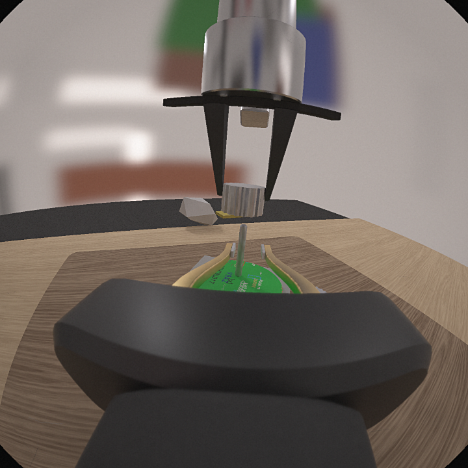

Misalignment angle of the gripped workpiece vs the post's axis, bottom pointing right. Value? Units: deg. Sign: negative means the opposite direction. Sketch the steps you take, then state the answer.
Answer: Bottom at (241, 211)
20 mm back along its center line: (244, 187)
If it were straight, that would be at (244, 187)
The difference has a component of 0.0 px right
At about 1.26 px/mm, that's 0.0 / 1.26 = 0.0 mm
Its rear end leans asin(0.0 / 20) = 0° that way
So: 0
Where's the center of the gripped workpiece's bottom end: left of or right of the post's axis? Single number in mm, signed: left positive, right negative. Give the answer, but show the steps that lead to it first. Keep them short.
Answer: Bottom at (241, 211), post at (243, 224)
Gap along the axis ≈ 11.8 mm
Pushed straight on, it lands at (240, 225)
Its miss has a component of 3.3 px left
Scale that way ≈ 1.19 px/mm
Offset = 3.3 / 1.19 = 2.8 mm
So: 2.8
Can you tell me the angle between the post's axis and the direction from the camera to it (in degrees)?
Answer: 73 degrees
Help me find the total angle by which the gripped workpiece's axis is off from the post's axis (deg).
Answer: 0 degrees
